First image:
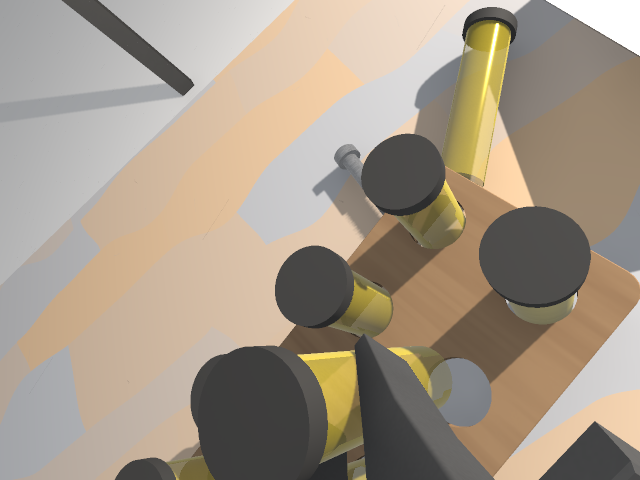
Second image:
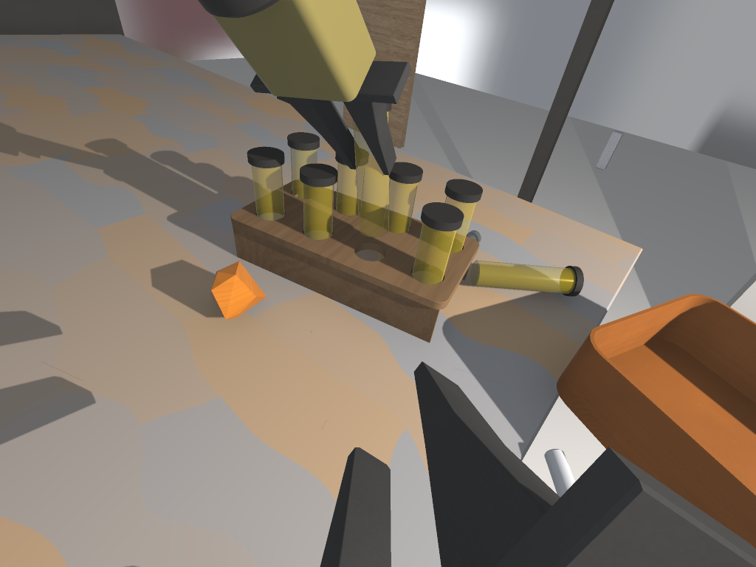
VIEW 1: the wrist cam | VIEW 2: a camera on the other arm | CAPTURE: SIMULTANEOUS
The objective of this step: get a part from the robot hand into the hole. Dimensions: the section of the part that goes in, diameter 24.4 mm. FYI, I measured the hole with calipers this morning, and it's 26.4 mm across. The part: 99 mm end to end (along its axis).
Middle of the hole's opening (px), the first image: [456, 391]
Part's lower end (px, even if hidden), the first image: [421, 378]
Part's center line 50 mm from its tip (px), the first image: [361, 393]
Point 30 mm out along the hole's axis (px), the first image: [439, 391]
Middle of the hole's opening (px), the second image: [370, 251]
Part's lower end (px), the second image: [374, 230]
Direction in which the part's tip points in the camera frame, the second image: [0.02, 0.81, 0.58]
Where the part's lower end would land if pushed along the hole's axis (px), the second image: [372, 244]
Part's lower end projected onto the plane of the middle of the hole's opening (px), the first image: [430, 379]

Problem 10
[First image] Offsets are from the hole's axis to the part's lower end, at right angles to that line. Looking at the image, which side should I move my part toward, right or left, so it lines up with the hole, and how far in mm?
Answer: Right, 10.0 mm

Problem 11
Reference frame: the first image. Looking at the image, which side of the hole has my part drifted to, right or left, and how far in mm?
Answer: Left, 10.0 mm

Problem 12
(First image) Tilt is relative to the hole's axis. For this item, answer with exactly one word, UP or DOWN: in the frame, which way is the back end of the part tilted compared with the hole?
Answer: DOWN

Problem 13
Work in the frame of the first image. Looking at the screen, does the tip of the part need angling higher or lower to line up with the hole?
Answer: Lower

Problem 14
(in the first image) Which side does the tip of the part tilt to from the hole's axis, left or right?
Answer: Right

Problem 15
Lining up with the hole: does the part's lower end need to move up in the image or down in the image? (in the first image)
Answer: Down

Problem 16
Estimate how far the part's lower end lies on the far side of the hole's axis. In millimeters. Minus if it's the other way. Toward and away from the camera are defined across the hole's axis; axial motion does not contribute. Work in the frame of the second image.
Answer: 11.0

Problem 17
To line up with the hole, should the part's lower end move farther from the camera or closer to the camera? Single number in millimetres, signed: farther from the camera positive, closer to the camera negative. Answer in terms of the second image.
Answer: -11.0
